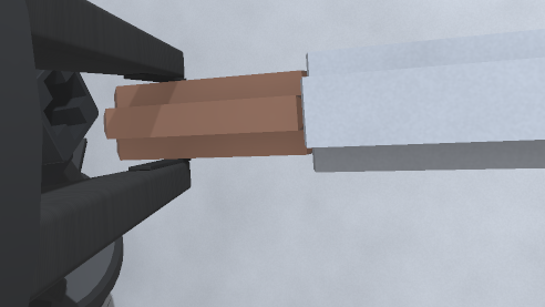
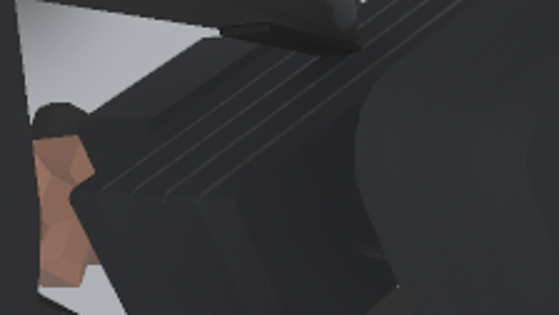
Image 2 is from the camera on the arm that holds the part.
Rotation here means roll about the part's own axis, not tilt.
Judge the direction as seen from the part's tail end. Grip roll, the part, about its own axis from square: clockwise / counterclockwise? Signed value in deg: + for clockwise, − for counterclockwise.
-29
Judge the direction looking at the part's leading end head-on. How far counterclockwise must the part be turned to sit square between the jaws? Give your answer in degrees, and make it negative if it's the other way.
29
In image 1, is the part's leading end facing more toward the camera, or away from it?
Toward
